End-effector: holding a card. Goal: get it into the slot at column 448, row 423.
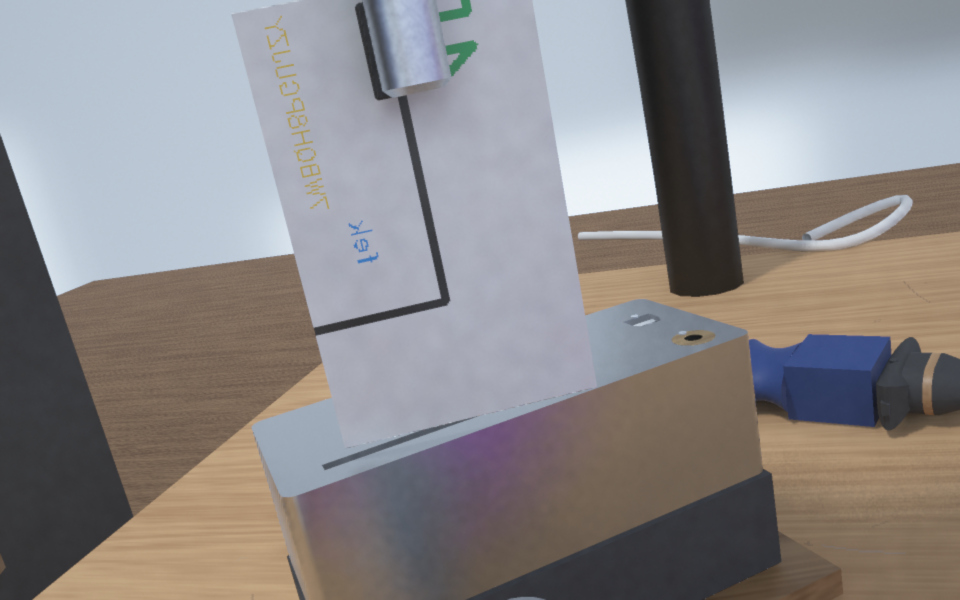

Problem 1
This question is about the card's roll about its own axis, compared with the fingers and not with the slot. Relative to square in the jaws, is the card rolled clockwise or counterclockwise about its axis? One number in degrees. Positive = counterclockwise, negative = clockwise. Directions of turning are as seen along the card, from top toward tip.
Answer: -14
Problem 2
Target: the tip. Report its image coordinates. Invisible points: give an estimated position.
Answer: (472, 417)
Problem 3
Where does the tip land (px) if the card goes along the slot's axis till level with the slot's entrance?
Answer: (475, 429)
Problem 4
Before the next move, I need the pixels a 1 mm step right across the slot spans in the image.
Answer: 4.6
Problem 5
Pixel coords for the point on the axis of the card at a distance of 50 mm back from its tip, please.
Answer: (422, 181)
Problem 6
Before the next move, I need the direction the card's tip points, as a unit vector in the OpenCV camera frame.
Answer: [0.19, 0.94, 0.27]
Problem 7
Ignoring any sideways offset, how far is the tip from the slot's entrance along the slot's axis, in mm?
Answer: 2.9 mm
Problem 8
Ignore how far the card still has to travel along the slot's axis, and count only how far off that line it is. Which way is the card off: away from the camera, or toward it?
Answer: toward
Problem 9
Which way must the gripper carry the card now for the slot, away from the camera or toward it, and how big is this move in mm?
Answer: Away from the camera, 6.1 mm.
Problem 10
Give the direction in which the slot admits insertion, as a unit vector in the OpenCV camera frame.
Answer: [0.19, 0.94, 0.27]
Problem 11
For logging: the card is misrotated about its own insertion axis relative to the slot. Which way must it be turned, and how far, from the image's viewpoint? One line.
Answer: counterclockwise 14 degrees
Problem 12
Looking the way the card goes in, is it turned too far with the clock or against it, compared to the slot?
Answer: With it
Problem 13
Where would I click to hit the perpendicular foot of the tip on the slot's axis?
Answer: (445, 411)
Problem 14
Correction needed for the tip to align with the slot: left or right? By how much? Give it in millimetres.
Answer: left, 5.4 mm
